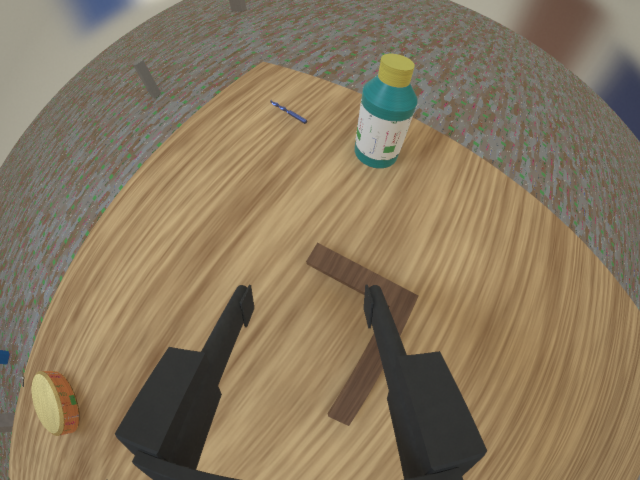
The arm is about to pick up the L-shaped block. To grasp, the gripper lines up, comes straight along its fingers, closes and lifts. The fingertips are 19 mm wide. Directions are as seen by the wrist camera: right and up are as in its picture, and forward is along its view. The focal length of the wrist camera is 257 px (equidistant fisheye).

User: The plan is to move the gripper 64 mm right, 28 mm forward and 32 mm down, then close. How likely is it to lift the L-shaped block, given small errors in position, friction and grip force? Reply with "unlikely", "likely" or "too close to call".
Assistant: unlikely
